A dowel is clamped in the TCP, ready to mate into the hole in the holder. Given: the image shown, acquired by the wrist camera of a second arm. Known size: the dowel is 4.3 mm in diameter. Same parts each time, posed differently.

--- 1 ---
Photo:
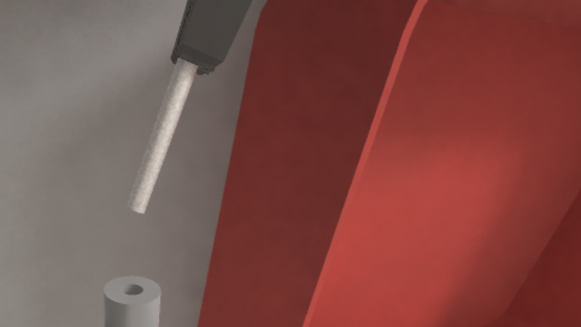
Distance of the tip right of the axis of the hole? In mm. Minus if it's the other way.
0.2

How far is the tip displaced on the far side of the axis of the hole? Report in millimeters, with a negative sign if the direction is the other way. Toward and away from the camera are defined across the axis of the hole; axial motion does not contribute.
5.0

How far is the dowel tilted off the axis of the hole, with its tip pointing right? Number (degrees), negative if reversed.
-19

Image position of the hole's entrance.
(132,289)

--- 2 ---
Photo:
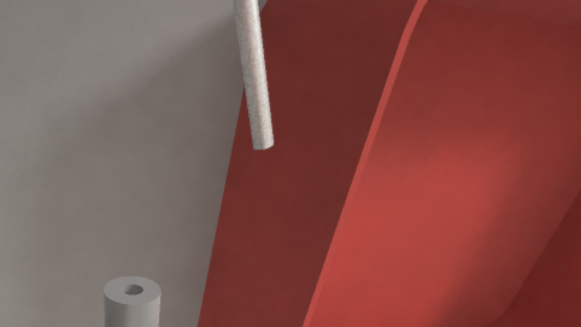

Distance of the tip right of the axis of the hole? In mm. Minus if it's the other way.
26.0

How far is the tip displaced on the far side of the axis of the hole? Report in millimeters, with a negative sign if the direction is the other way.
14.9

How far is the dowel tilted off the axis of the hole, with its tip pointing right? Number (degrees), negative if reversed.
18

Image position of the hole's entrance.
(132,289)

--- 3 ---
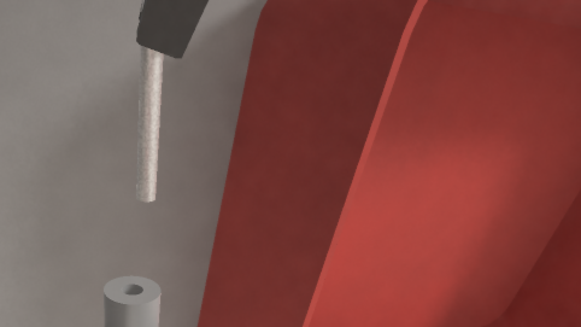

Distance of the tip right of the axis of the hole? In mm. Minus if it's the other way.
2.4

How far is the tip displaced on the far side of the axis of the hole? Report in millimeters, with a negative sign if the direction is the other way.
5.7

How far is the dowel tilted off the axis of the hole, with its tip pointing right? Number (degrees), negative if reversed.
0

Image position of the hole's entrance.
(132,289)

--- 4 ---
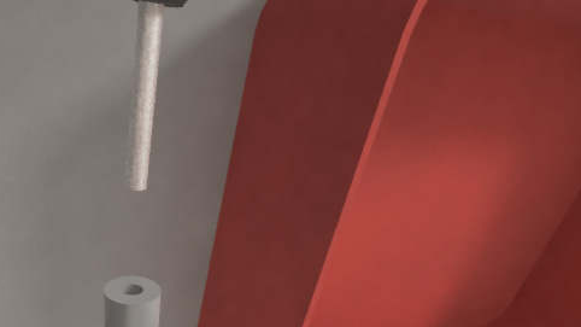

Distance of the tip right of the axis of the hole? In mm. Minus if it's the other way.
0.2

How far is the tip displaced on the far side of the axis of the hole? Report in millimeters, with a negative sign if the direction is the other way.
-2.1

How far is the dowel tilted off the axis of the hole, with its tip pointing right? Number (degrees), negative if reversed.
-3

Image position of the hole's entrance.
(132,289)

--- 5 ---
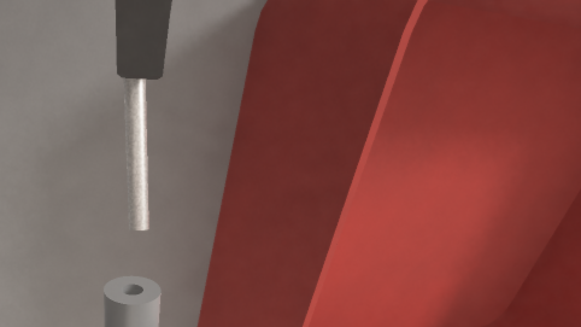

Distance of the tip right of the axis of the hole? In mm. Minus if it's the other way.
1.1

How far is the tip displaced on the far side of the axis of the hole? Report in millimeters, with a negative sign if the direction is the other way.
-0.5

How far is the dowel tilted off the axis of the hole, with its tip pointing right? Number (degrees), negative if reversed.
3

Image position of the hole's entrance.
(132,289)

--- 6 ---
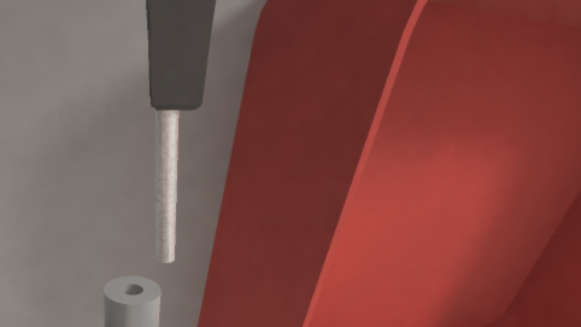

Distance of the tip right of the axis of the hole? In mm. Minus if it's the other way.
7.0

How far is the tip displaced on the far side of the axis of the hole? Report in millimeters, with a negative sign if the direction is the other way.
-2.7

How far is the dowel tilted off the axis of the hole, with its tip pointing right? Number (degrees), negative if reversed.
3

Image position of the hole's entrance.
(132,289)

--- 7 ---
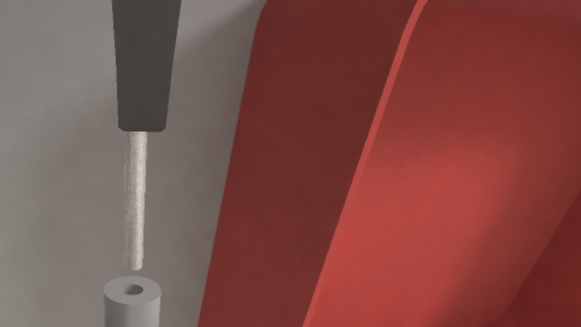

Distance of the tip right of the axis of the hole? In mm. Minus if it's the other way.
0.0

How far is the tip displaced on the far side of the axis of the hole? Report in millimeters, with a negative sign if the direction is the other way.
0.0

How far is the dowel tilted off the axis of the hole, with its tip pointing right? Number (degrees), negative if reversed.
0

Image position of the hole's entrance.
(132,289)

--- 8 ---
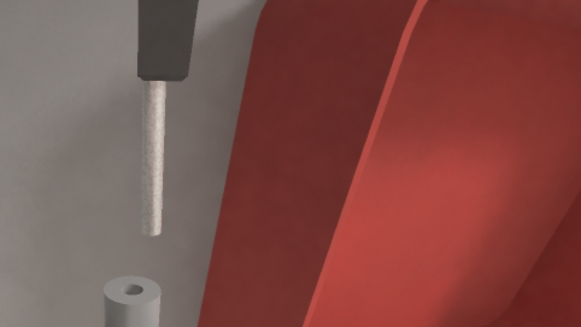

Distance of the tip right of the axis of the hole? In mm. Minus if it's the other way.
3.9

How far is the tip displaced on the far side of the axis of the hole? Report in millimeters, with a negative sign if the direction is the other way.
1.3

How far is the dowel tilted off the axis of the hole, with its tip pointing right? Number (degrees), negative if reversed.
2

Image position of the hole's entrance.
(132,289)
